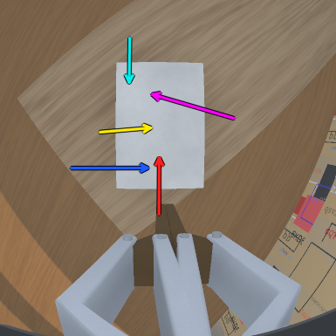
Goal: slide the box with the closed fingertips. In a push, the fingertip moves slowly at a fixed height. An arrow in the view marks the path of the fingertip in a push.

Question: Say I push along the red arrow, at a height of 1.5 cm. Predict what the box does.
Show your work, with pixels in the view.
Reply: The push goes from (158, 214) to (159, 158).
In the view, it goes mostly up.
The center of mass is at (159, 125).
The push's line passes through the center of mass.
Pushing up, through the center of mass, slides it with almost no turn.
Answer: It slides along with almost no turn.
